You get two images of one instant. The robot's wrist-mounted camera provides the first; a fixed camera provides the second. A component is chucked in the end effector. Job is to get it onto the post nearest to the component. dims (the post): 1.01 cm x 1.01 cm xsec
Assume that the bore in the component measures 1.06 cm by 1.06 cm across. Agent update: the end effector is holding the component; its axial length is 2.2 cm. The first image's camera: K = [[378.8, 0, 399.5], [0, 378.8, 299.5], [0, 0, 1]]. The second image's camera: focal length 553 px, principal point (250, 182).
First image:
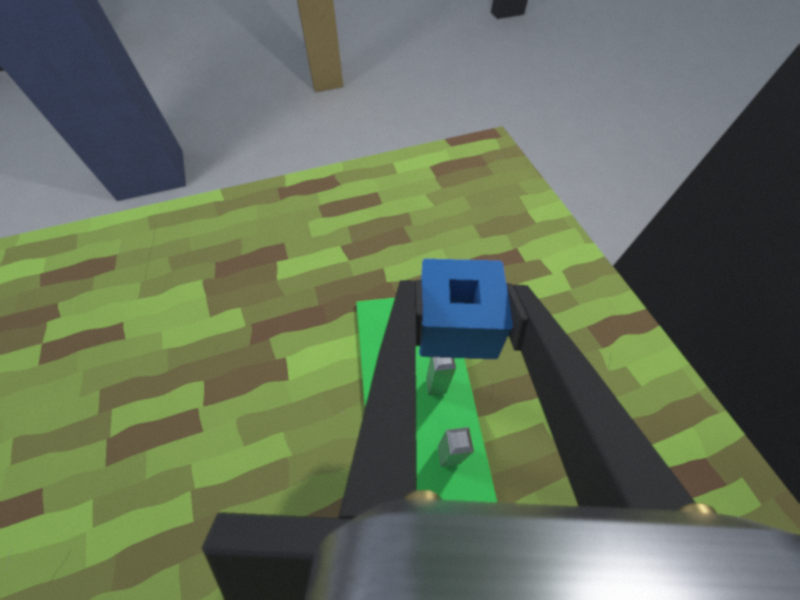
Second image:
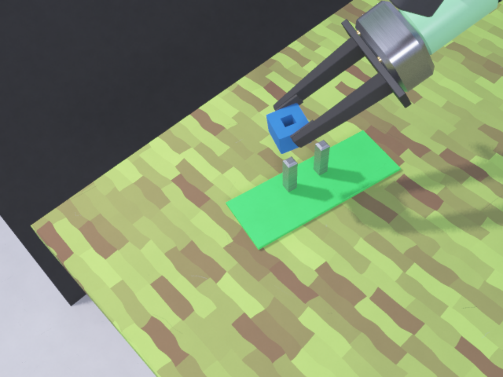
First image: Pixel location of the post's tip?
(444, 357)
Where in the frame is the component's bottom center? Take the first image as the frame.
(457, 324)
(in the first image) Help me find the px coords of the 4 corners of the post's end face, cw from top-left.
(436, 352), (449, 351), (451, 363), (439, 364)
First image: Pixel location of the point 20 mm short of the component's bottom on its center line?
(463, 294)
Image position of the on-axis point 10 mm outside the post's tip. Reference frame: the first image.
(446, 349)
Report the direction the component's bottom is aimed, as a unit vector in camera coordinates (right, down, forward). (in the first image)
[0.00, 0.59, 0.81]
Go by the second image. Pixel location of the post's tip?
(290, 160)
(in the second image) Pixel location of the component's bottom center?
(289, 136)
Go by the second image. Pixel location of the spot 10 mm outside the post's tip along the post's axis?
(290, 154)
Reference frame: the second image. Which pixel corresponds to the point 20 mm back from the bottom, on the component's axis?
(288, 122)
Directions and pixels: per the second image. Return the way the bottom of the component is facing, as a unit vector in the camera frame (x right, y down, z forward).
[0.12, 0.53, 0.84]
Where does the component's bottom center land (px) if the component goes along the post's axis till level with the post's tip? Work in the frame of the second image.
(289, 159)
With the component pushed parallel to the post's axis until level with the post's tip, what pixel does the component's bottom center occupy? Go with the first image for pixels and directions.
(447, 357)
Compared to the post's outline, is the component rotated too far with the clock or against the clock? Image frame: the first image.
with
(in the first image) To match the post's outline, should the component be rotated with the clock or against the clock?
against
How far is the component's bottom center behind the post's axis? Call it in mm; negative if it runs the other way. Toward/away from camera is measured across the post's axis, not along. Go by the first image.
0.5
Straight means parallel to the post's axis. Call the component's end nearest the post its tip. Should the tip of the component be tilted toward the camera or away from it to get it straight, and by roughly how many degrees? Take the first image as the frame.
Away from the camera, 5°
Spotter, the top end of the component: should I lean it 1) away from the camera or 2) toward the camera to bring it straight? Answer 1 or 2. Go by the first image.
2
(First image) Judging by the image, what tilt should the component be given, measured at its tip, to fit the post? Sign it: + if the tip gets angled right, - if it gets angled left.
-3°
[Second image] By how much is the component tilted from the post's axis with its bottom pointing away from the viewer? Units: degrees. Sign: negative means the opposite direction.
3
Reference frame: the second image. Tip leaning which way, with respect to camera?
Away from the camera.
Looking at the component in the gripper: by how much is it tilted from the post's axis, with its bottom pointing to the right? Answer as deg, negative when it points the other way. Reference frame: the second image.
4
